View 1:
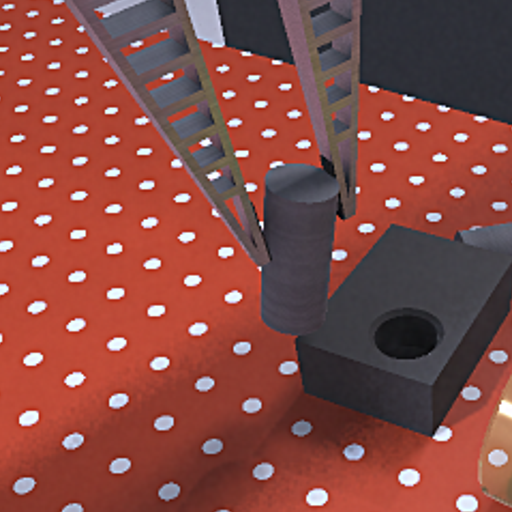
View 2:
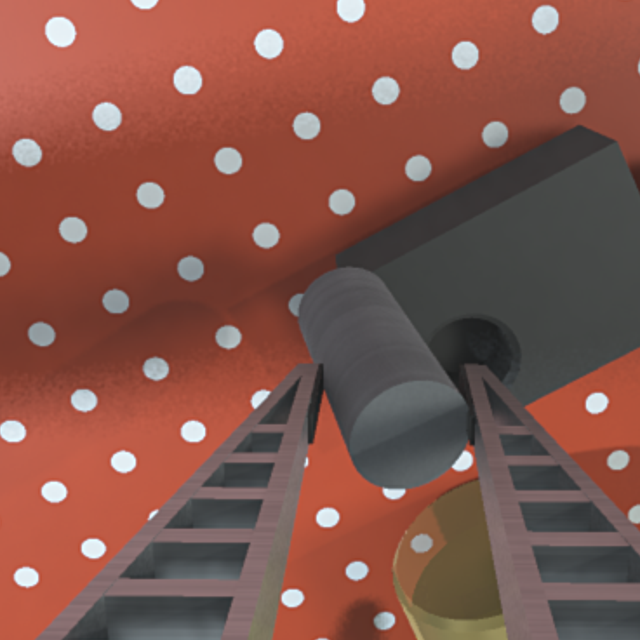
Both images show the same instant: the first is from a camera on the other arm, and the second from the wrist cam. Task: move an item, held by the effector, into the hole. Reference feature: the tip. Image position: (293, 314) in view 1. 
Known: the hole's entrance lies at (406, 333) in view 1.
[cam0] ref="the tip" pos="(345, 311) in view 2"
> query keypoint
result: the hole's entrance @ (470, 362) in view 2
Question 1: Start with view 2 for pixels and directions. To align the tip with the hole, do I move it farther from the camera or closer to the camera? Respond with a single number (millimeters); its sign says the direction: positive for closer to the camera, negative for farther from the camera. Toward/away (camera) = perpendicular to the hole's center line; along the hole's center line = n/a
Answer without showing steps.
-30.1

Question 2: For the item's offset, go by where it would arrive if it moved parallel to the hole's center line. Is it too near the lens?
Yes

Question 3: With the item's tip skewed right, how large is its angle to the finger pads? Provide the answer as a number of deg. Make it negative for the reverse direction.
-17

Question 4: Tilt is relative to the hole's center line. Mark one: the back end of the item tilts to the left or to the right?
right

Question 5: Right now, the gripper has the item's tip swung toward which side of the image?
Left

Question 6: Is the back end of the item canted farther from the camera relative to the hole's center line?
Yes
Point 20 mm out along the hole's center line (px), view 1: (404, 290)
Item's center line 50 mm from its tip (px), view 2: (407, 429)
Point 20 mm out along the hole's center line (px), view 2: (486, 398)
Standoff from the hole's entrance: 12.6 mm
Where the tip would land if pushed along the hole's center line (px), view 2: (343, 292)
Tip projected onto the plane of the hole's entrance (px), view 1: (297, 340)
